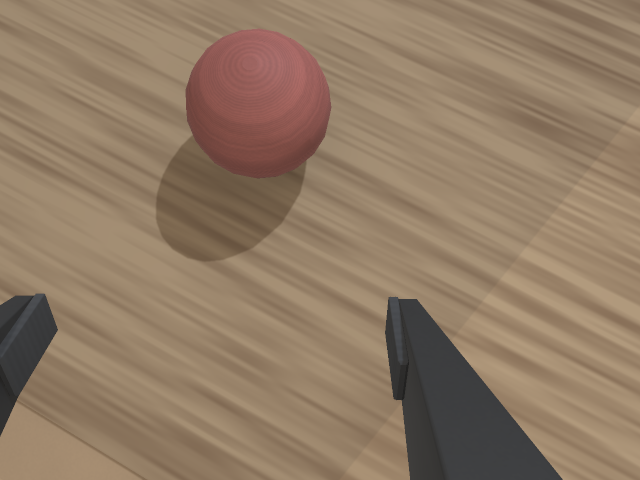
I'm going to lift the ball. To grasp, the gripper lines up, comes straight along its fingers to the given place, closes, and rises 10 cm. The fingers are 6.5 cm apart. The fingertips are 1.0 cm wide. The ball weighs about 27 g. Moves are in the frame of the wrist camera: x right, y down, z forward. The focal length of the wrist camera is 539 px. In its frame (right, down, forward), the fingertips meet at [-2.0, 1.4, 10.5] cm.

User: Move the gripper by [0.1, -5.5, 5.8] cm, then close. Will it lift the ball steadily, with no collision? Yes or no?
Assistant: Yes

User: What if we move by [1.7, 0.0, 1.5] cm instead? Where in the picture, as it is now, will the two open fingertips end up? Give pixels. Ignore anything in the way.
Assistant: [163, 302] and [455, 304]
